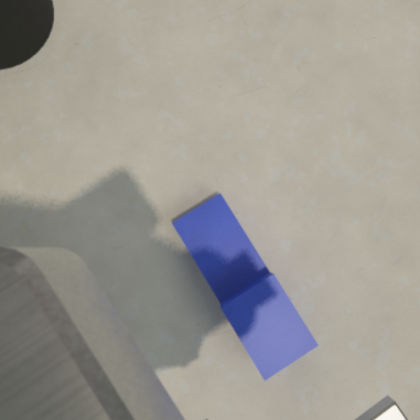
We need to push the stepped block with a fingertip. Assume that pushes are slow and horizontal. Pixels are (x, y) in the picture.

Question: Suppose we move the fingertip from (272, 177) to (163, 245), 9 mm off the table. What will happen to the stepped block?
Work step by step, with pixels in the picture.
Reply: In the picture, it goes mostly left.
The center of mass is at (249, 294).
The push's line passes above the center of mass.
Pushing left, above the center of mass, turns it counterclockwise.
Answer: It slides, and turns counterclockwise by about 40° (seen from above).
